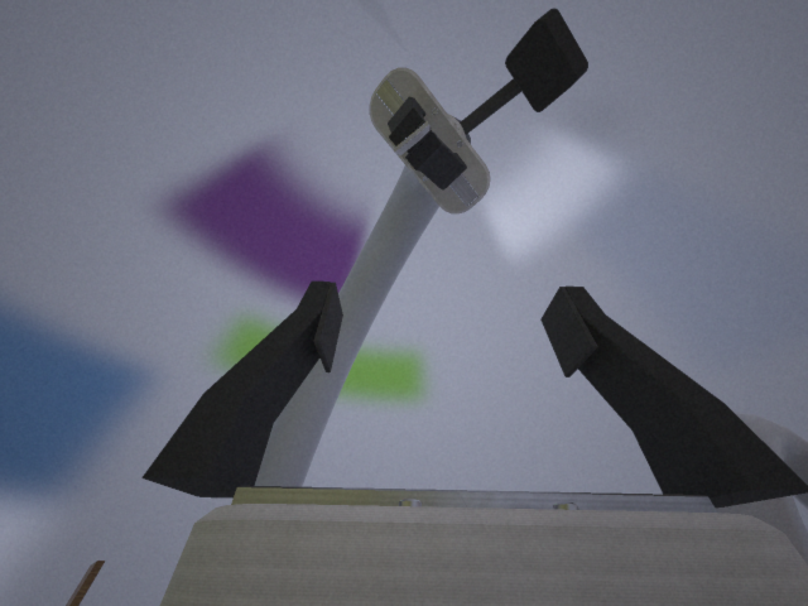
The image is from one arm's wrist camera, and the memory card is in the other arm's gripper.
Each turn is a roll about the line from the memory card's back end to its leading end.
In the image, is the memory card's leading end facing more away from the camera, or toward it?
Toward

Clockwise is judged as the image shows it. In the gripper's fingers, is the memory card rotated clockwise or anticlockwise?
Clockwise
